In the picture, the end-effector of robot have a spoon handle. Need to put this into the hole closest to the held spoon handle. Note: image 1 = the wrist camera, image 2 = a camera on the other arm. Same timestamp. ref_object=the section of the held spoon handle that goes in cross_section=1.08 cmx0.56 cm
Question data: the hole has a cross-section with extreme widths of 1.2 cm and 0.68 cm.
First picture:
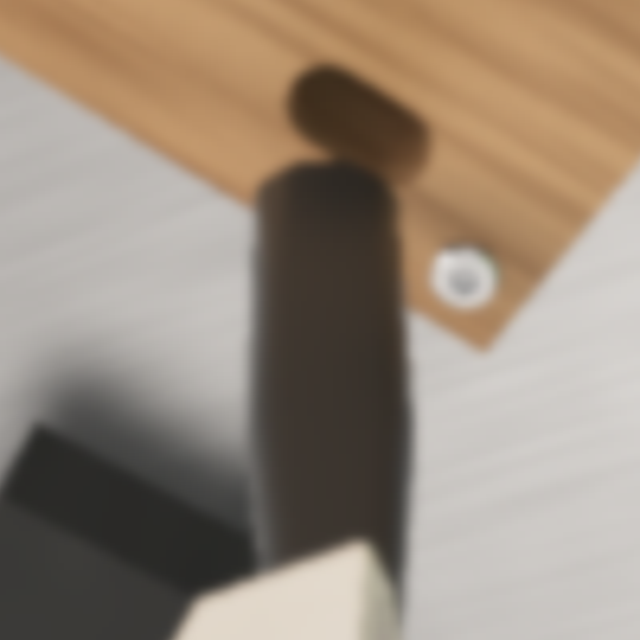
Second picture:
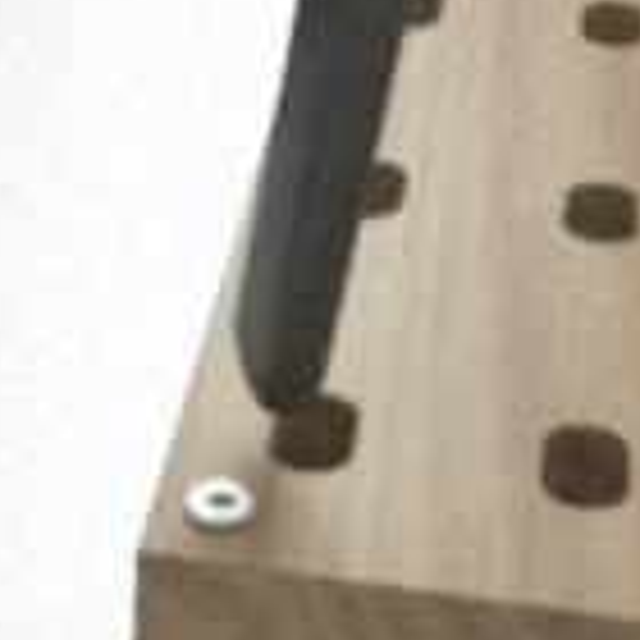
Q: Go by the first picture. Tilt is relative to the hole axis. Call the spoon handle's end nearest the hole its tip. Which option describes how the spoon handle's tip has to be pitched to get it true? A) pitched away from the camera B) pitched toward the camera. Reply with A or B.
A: B
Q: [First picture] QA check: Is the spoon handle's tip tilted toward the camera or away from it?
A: The tip is tilted 4° away from the camera.
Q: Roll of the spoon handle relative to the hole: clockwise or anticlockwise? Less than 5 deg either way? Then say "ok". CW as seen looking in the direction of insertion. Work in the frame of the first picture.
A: Anticlockwise
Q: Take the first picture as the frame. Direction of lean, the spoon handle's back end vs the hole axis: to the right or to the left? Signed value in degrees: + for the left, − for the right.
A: -8
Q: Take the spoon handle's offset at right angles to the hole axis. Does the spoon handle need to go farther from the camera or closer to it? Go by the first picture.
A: Closer to the camera, by 3.5 mm.
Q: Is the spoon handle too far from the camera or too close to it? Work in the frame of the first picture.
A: Too far from the camera, by 3.5 mm.
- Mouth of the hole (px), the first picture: (359, 126)
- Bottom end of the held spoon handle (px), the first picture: (325, 181)
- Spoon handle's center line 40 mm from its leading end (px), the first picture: (331, 477)
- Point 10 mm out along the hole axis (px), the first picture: (342, 190)
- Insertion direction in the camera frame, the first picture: [0.11, -0.66, 0.75]
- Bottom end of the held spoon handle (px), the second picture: (270, 390)
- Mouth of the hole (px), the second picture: (314, 431)
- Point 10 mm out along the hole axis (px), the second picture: (324, 322)
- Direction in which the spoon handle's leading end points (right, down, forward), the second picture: [-0.06, 0.72, 0.69]
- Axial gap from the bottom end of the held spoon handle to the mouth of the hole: 3.1 mm
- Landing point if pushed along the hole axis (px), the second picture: (267, 424)
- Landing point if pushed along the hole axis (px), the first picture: (331, 161)
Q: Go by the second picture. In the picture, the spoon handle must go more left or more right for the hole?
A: More right
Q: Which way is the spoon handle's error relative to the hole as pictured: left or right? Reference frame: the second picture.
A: Left
